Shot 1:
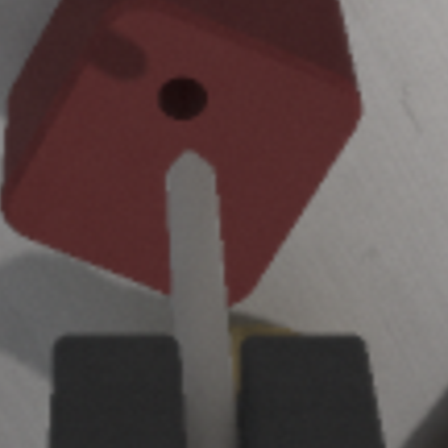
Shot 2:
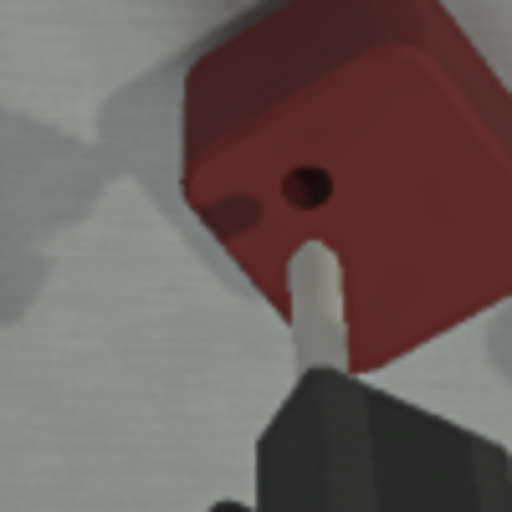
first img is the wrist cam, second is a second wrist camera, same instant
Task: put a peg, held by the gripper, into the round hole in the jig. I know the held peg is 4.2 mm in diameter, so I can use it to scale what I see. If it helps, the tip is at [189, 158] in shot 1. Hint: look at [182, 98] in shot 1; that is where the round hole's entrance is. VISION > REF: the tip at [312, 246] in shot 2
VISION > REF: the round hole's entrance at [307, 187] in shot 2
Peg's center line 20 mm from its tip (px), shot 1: [201, 329]
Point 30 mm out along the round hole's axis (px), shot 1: [199, 346]
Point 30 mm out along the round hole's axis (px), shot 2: [324, 441]
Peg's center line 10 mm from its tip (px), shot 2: [318, 329]
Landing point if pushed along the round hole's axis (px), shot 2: [308, 185]
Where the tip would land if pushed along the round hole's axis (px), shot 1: [184, 98]
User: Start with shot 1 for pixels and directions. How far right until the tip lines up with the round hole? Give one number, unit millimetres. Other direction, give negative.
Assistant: -0.2
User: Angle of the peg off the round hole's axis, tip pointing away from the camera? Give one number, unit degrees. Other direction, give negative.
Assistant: 0
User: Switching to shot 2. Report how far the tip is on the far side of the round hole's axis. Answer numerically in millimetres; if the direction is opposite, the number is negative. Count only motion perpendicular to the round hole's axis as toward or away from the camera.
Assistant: -0.2
